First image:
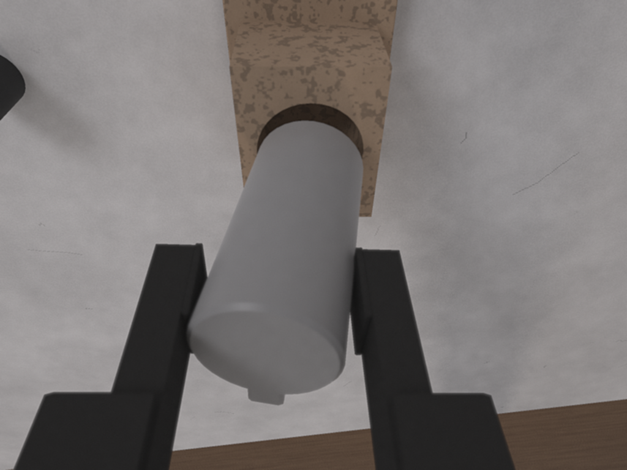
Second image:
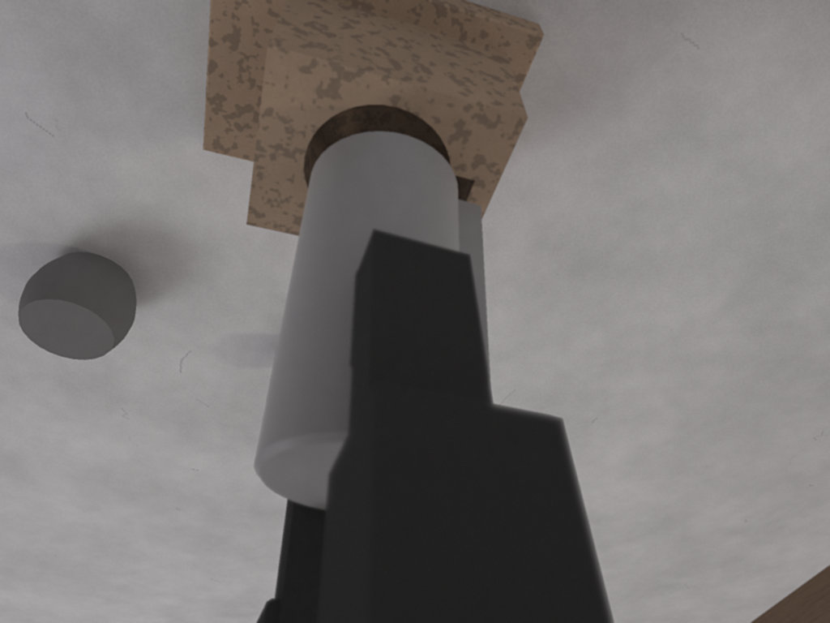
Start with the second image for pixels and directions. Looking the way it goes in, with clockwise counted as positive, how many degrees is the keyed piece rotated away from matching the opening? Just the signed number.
+3

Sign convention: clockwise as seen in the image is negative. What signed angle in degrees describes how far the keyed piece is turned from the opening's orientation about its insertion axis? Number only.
-3

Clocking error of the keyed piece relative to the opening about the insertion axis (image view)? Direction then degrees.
CW 3 deg

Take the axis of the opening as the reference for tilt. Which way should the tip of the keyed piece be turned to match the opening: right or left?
Left

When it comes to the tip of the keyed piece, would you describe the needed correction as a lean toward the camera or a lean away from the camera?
Away

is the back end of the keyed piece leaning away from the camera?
yes

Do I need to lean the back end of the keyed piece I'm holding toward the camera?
Yes.

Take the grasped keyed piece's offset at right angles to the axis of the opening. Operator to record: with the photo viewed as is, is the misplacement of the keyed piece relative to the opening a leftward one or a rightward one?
Rightward
